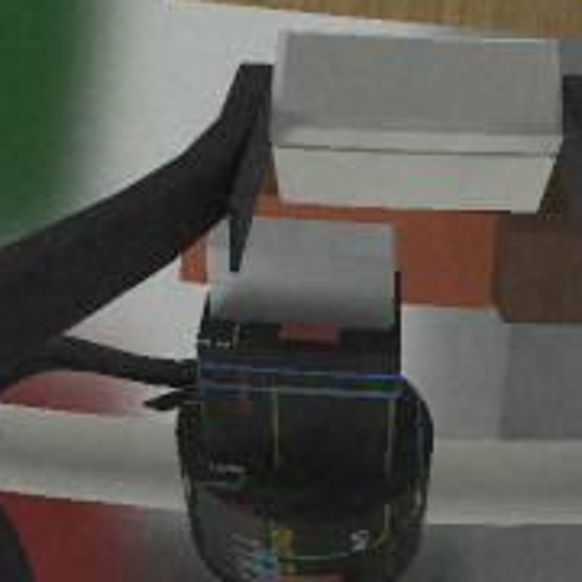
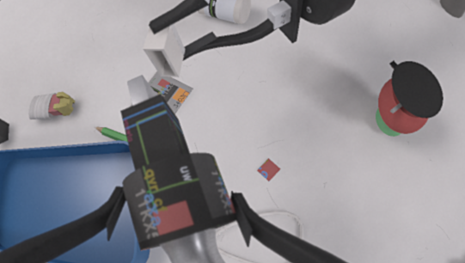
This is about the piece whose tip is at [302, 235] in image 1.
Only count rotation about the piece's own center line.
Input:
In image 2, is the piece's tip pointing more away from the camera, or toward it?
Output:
away
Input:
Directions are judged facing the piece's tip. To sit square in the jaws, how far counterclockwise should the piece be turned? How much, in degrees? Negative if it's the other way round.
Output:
17.5
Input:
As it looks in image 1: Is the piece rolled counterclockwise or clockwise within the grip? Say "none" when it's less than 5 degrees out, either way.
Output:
clockwise
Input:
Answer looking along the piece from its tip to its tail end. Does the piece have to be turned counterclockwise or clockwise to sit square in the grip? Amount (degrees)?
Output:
counterclockwise, 17.5 degrees
